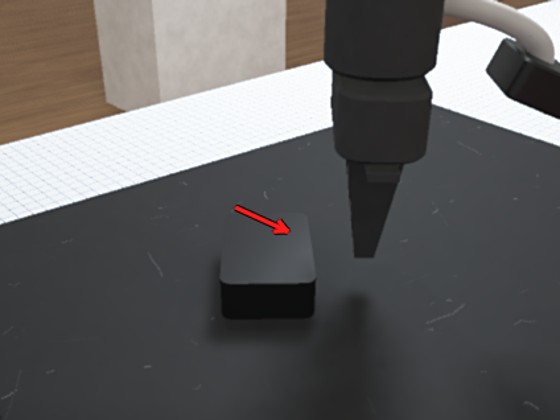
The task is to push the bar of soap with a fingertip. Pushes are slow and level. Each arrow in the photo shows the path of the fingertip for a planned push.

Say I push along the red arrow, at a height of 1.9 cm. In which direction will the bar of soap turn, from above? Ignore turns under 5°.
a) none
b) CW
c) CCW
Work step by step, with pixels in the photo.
The push goes from [236, 207] to [286, 230].
In the photo, it goes mostly right.
The center of mass is at [266, 262]. Projected to the push's height, it's at [266, 255].
The push's line passes above the center of mass.
Pushing right, above the center of mass, turns it clockwise.
Answer: b
